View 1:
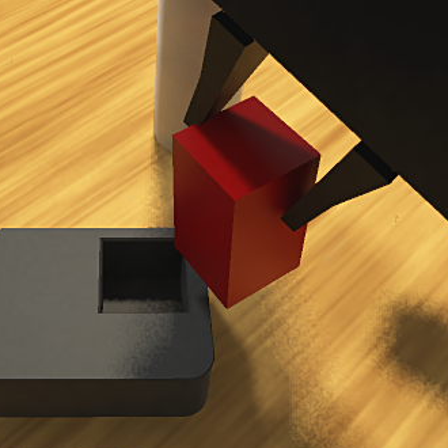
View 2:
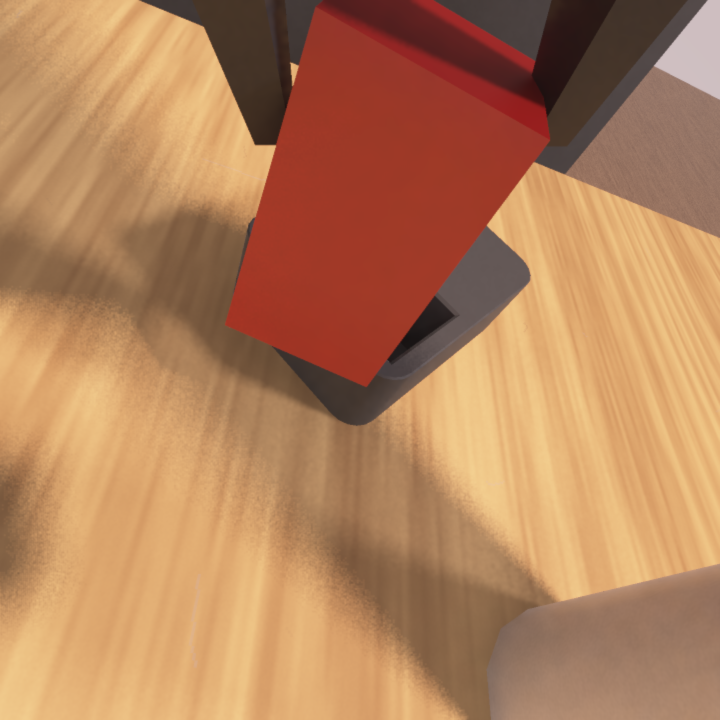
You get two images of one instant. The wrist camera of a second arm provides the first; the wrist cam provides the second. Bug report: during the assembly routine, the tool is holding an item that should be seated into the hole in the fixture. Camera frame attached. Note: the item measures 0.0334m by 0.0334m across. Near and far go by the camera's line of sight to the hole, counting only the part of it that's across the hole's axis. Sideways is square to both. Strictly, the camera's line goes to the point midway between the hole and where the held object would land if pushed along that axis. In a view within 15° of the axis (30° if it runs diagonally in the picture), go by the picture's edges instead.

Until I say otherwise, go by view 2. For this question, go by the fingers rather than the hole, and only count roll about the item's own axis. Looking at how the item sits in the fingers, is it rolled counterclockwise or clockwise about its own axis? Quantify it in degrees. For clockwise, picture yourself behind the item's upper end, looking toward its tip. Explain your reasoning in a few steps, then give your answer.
Across its tip, its midline runs from (252, 277) to (379, 336)
Square in the fingers, that would run from (248, 288) to (380, 324)
So it's rolled about 14° clockwise
Answer: clockwise, 14°
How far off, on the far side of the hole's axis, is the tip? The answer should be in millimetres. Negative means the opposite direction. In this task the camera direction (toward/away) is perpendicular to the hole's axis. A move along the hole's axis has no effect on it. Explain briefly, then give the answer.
View 2: tip at (317, 307), hole at (388, 296)
View 1: tip at (235, 256), hole at (144, 273)
Let g be the gap along the axis, d the offset away from view 2's camera, and s the offset to the right in view 2
s ≈ -15.2 mm
In view 2 it looks -11.2 mm out along the axis: 0.74 g + 0.67 d + 0.05 s = -11.2
In view 1 it looks 34.4 mm across the axis (right is positive): -0.89 d - 0.45 s = 34.4
Solving: g = 13.9 mm, d = -31.0 mm
Answer: -31.0
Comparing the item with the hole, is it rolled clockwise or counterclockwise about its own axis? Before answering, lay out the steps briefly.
Across its tip, its midline runs from (252, 277) to (379, 336)
Matched to the hole, that would run from (273, 261) to (364, 356)
So it's rolled about 31° counterclockwise
Answer: counterclockwise
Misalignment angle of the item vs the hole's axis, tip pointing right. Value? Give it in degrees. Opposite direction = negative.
-1
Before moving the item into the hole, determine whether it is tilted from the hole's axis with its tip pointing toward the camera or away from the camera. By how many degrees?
toward, 4°
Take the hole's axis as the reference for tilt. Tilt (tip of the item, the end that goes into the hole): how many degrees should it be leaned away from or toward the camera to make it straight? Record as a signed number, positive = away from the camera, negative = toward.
4°
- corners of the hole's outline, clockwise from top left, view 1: (102, 239), (184, 239), (189, 311), (100, 311)
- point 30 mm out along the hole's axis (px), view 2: (434, 222)
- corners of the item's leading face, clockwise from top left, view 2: (275, 238), (390, 293), (366, 387), (224, 325)
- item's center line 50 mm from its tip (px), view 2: (414, 110)
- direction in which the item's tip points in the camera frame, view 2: [-0.38, 0.57, 0.73]
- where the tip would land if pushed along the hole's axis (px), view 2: (302, 340)
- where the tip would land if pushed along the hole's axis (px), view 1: (231, 277)
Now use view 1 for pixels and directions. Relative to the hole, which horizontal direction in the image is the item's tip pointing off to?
Right
